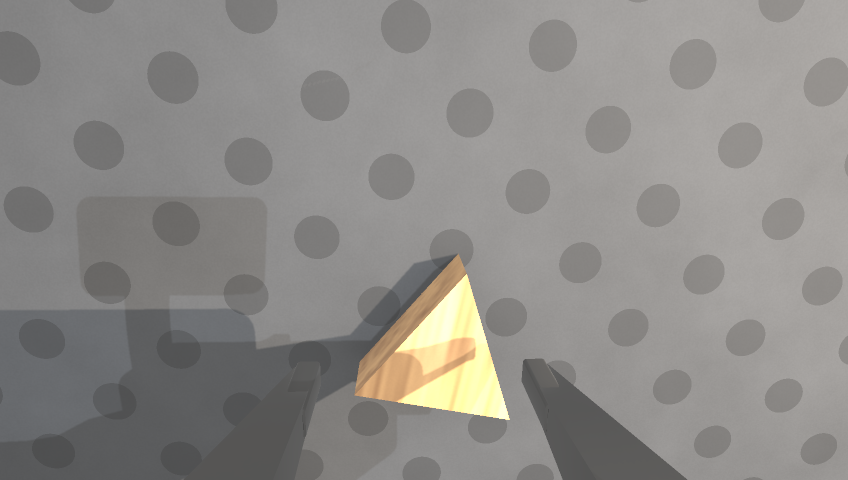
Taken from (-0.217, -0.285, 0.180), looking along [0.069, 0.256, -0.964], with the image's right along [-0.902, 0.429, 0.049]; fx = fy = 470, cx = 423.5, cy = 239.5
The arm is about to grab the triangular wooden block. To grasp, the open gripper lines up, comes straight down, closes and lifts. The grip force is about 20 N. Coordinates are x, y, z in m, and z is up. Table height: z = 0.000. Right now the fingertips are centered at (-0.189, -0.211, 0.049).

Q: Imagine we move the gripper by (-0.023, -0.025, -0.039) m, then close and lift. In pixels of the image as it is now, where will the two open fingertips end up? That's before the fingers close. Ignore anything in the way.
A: (359, 238) and (527, 238)

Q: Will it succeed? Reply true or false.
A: false

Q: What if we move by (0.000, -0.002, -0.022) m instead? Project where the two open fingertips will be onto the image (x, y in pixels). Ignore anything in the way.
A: (328, 336) and (505, 335)

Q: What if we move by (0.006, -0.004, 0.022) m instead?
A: (280, 414) and (517, 409)

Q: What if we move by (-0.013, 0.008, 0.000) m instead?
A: (369, 375) and (568, 372)

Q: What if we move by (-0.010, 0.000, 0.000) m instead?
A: (349, 360) and (550, 357)

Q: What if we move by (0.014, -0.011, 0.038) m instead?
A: (215, 449) and (489, 443)

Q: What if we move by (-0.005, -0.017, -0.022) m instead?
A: (320, 293) and (501, 292)

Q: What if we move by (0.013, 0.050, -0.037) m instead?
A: (366, 433) and (516, 430)

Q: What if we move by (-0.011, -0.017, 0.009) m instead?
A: (322, 327) and (544, 325)
